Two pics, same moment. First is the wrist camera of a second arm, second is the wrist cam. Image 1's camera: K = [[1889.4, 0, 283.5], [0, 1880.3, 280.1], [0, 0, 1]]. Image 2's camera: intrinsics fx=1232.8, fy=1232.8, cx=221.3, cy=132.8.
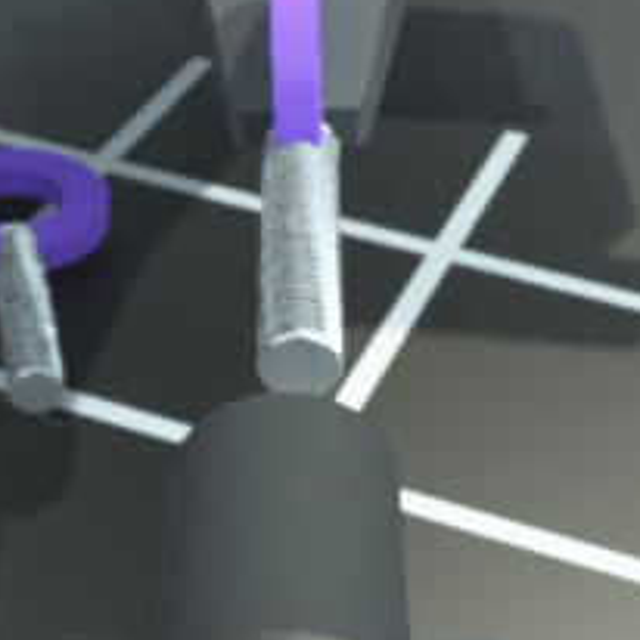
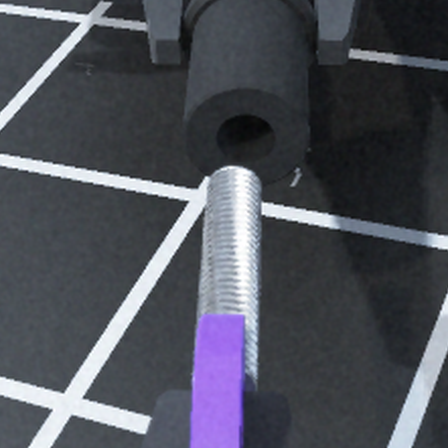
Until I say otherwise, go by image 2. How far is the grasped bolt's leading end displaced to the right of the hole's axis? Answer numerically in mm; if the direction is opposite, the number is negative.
-1.0
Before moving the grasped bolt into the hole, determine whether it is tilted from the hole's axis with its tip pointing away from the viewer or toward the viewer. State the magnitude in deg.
0°
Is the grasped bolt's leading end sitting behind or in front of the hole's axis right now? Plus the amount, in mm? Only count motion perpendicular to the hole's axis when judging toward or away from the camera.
in front, 0.7 mm
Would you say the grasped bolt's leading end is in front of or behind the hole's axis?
in front
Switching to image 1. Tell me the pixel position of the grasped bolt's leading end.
(300, 368)
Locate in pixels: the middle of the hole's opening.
(285, 475)
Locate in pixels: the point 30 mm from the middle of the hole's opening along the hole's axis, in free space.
(287, 215)
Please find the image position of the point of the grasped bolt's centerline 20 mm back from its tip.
(300, 206)
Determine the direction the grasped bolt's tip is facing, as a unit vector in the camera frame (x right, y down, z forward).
[-0.01, 0.59, -0.81]
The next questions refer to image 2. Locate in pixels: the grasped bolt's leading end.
(234, 187)
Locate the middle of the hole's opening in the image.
(245, 138)
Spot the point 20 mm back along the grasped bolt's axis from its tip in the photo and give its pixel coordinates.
(228, 317)
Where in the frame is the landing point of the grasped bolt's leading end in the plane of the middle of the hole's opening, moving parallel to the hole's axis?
(237, 133)
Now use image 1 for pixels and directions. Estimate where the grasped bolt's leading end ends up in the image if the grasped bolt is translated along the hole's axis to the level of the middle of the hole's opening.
(300, 465)
